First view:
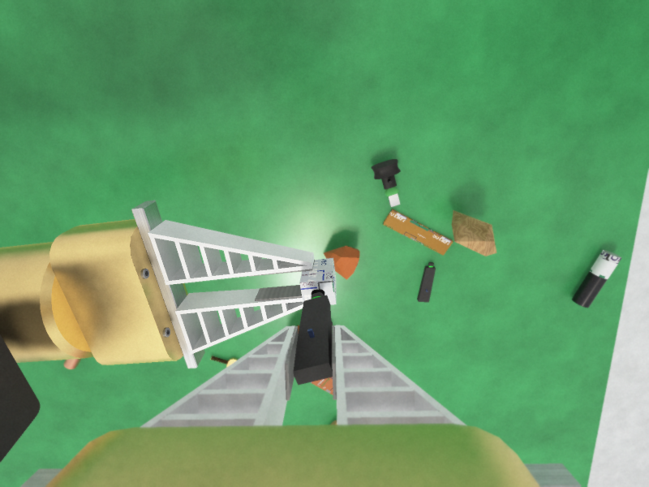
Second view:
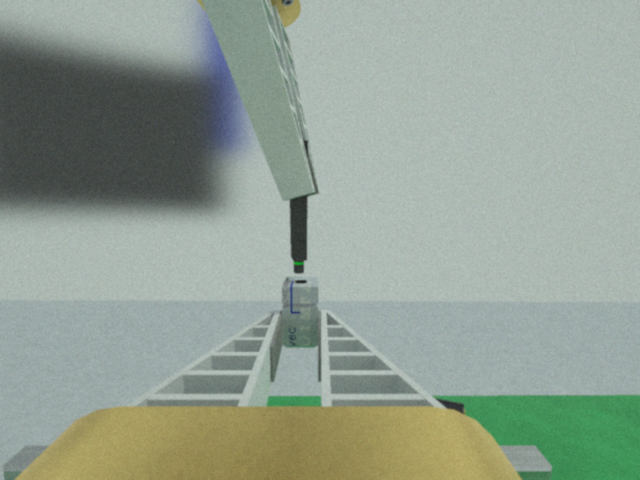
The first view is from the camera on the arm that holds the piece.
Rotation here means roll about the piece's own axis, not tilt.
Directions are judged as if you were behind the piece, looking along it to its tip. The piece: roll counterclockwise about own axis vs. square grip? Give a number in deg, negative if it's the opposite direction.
16
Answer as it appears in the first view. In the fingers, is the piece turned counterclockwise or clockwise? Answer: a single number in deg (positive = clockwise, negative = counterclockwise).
-16
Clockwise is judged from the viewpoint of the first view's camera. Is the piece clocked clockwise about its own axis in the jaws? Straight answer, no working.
No
